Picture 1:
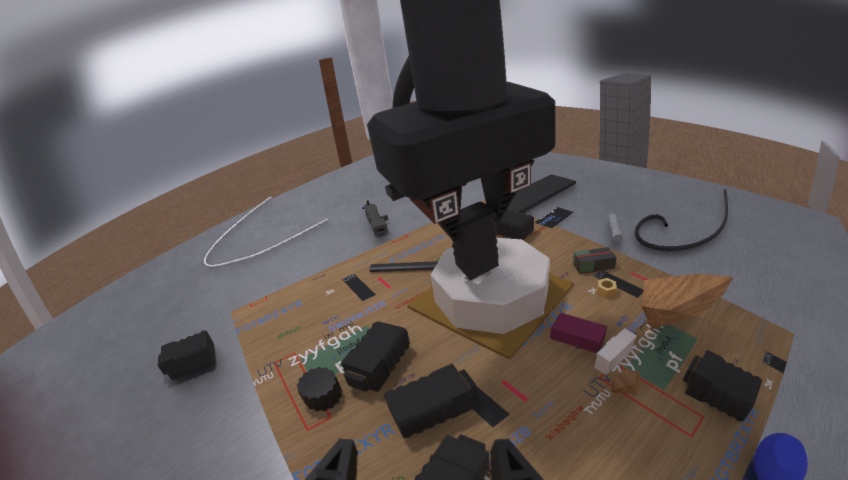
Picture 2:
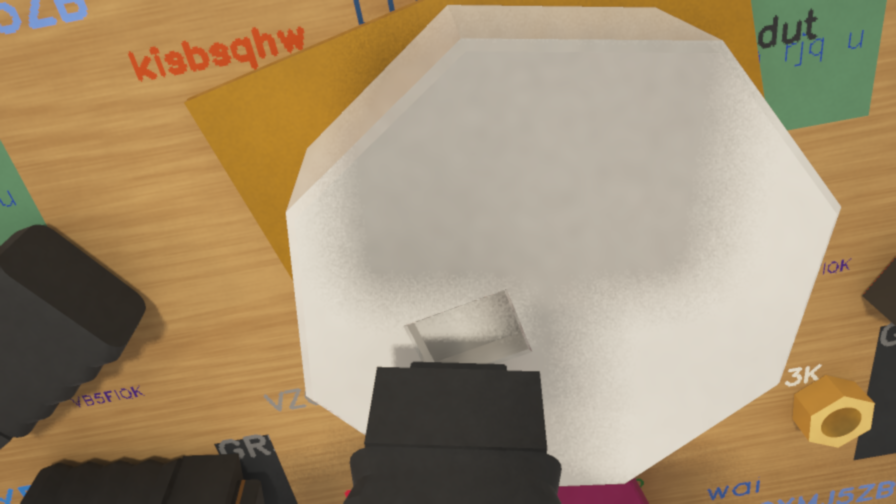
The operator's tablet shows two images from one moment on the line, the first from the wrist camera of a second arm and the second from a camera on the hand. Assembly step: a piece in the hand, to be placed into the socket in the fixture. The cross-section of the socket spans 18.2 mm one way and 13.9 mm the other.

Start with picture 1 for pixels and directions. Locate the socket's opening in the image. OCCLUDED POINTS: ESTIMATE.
(478, 275)
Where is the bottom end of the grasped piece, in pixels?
(477, 270)
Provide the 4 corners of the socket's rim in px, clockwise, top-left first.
(464, 278), (477, 267), (492, 272), (478, 283)
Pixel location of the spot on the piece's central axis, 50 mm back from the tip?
(471, 217)
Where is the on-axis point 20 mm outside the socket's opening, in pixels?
(476, 253)
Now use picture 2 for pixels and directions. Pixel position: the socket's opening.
(469, 339)
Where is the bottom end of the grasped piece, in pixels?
(458, 385)
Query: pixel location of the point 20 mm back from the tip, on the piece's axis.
(454, 489)
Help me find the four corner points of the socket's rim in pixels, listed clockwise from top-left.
(406, 327), (504, 292), (529, 350), (436, 382)
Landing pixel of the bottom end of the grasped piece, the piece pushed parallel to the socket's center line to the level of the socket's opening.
(455, 357)
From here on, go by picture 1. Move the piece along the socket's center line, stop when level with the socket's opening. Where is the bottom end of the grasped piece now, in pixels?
(478, 278)
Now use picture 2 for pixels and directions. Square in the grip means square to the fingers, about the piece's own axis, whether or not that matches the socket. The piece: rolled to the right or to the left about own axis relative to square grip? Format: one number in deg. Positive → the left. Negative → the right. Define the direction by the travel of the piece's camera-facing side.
0
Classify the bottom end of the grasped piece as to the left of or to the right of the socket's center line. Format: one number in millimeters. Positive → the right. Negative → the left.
-3.0
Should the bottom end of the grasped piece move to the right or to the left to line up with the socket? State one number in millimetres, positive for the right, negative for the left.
3.0
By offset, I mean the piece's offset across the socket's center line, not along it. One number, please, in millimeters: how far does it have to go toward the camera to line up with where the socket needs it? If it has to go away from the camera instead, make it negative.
+3.7 mm
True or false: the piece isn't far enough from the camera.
False
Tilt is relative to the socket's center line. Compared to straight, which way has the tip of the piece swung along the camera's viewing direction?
Toward the camera
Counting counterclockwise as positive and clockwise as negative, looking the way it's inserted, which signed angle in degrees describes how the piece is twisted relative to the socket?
-21°
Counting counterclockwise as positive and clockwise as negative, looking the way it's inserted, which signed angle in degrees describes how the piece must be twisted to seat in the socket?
21°
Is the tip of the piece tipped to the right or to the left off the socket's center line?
right
